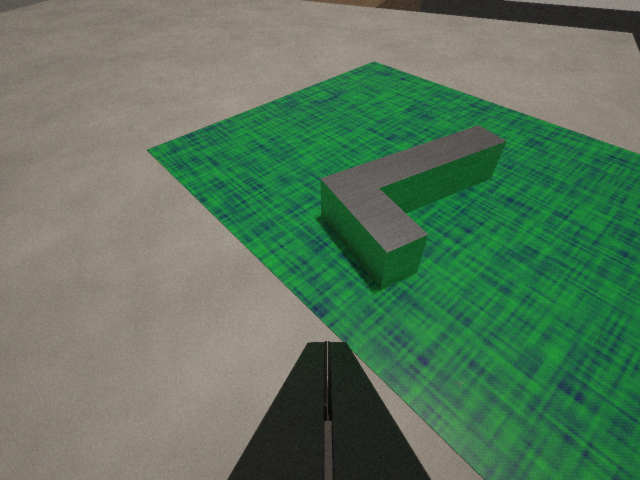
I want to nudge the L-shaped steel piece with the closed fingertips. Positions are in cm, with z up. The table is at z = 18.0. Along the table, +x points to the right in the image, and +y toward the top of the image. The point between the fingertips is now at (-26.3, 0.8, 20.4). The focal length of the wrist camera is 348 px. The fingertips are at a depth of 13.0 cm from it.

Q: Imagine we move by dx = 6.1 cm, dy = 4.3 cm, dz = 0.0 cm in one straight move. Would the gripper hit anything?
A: No

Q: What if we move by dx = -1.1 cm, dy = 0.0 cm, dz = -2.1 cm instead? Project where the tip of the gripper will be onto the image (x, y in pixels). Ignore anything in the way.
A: (301, 371)
